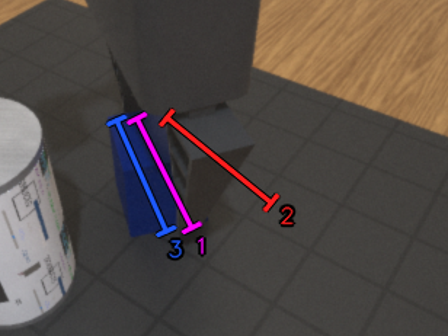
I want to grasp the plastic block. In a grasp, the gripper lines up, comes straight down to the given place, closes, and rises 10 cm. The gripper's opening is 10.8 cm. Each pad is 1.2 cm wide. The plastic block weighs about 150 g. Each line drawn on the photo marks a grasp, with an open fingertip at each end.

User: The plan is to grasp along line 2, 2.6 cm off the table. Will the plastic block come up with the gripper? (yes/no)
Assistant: no
